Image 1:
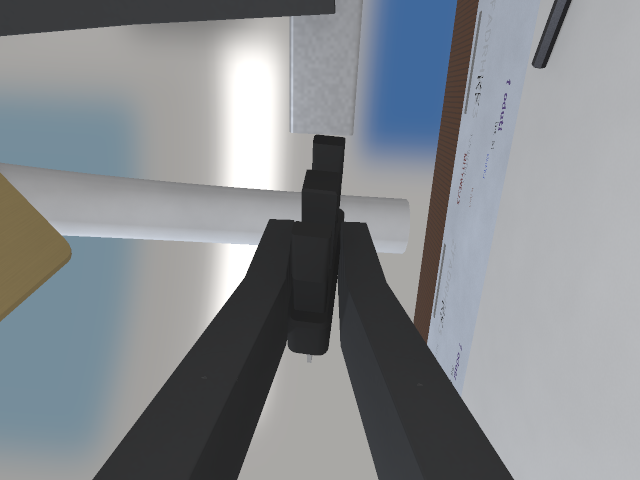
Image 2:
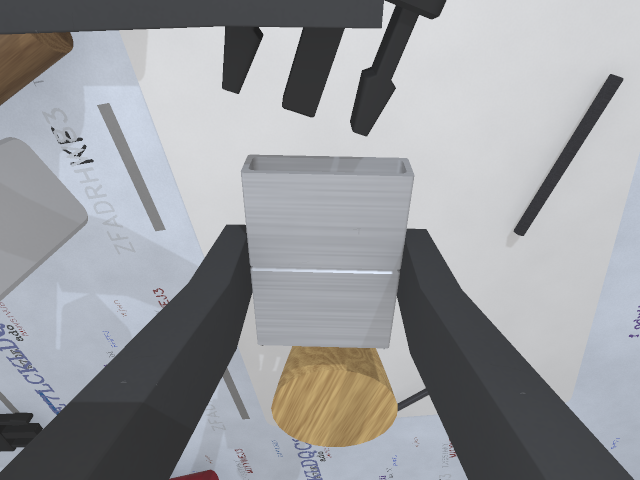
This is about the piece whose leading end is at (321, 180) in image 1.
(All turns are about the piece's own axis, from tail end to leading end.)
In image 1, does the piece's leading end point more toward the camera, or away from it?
toward
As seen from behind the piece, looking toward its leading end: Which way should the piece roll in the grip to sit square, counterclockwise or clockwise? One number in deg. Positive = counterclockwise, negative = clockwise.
-6.0
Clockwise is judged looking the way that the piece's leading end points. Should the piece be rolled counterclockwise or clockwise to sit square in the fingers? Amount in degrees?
6.0° clockwise
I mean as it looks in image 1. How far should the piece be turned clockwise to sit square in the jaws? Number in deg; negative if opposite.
-6.0
